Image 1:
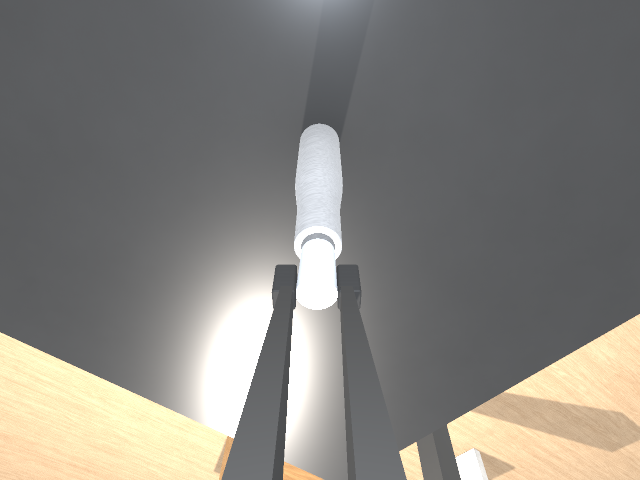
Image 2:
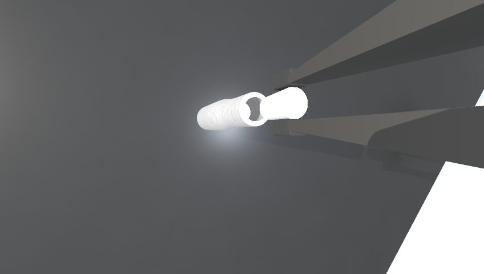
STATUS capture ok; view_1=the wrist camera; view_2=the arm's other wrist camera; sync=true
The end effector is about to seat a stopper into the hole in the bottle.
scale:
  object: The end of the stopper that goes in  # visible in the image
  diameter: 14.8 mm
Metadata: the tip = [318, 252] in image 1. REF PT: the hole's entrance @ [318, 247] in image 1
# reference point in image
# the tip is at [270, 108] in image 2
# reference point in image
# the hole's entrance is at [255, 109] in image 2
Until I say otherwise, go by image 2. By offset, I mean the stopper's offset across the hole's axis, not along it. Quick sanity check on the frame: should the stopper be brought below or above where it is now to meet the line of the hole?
Above
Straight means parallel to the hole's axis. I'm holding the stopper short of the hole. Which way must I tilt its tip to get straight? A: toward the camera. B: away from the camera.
A
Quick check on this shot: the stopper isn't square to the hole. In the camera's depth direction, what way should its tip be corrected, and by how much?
Toward the camera, 2°
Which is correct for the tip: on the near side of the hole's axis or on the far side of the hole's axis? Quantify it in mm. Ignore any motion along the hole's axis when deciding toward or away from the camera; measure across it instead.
4.7 mm to the far side
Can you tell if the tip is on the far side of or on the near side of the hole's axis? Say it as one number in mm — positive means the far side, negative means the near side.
4.7
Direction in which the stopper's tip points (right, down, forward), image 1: [0.02, -0.59, 0.81]
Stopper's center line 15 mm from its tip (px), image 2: [283, 105]
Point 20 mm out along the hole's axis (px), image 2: [270, 106]
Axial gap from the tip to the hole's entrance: 10.6 mm
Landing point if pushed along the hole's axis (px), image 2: [262, 109]
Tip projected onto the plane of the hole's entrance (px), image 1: [318, 238]
